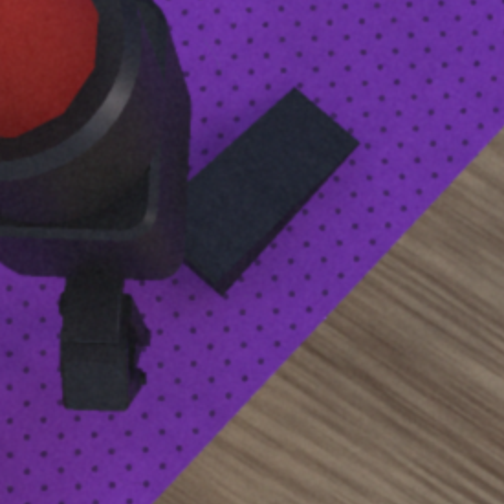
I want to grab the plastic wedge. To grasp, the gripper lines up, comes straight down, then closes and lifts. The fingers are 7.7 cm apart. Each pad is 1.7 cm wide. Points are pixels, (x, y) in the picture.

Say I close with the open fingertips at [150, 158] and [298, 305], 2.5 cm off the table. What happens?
It's held firmly, and lifts cleanly.
